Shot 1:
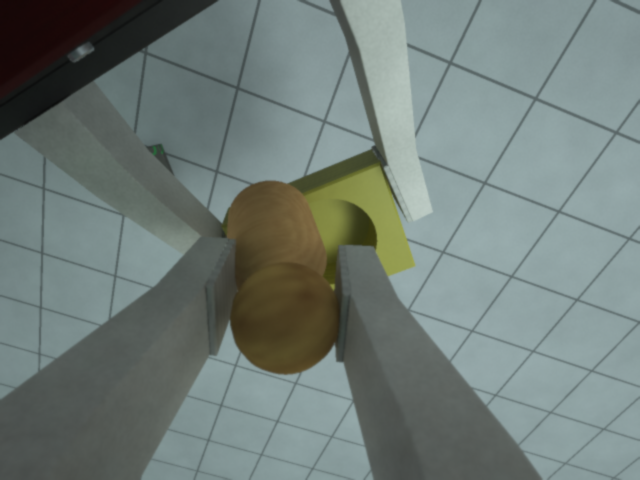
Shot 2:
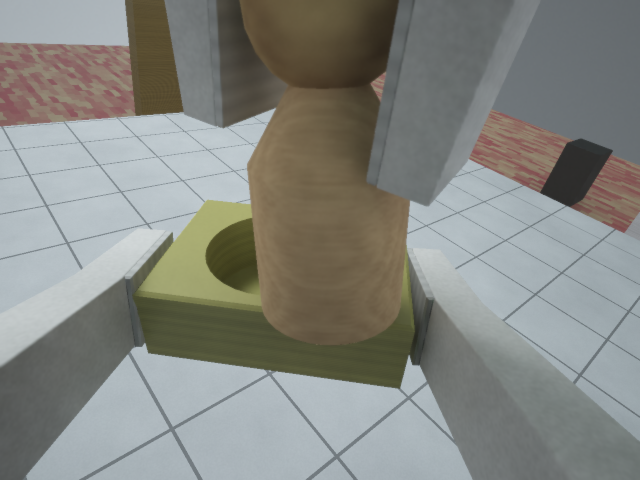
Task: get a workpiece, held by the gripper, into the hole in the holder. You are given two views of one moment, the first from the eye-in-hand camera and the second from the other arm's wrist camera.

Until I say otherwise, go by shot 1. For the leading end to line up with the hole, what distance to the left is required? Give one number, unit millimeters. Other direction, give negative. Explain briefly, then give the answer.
Leading end at [270, 218], hole at [329, 243]
Gap along the axis ≈ 1.6 mm
Pushed straight in, it lands at [270, 216]
Its miss has a component of 57.9 px to the left
Scale that way ≈ 3.24 px/mm
Offset = 57.9 / 3.24 = 17.9 mm
So: -17.9

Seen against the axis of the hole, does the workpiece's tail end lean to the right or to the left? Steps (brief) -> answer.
Leading end at [270, 218]
50 mm back along its center line: [288, 331]
If it were straight, that would be at [258, 321]
The difference has a component of 28.9 px to the right
At about 5.29 px/mm, that's 28.9 / 5.29 = 5.5 mm
Its tail end leans asin(5.5 / 50) = 6° that way, so its leading end points to the left
So: Right

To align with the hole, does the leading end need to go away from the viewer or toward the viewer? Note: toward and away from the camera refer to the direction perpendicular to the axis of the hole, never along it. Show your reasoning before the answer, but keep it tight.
Shot 1: leading end at [270, 218], hole at [329, 243]
Shot 2: leading end at [330, 300], hole at [276, 249]
Let g be the gap along the axis, d the offset away from shot 1's camera, and s the offset to the right in shot 1
s ≈ -17.8 mm
In shot 1 it looks -10.8 mm out along the axis: 0.45 g + 0.88 d + 0.14 s = -10.8
In shot 2 it looks -9.1 mm out along the axis: 0.82 g + 0.48 d + 0.31 s = -9.1
Solving: g = 1.7 mm, d = -10.3 mm
So: Away

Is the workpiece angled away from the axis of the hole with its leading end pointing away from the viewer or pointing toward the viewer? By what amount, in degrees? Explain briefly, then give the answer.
If it were straight, the workpiece would be seen about 23° from end-on
It's seen about 26° from end-on
Its tail end leans 26 - 23 = 3° away from the viewer, so its leading end points toward the viewer
So: 3° toward
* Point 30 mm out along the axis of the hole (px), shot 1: [340, 297]
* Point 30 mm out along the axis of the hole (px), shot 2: [275, 109]
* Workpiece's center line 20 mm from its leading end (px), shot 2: [329, 195]
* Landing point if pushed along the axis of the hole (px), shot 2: [330, 306]

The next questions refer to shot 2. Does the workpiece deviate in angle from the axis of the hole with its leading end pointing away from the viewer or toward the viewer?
Toward
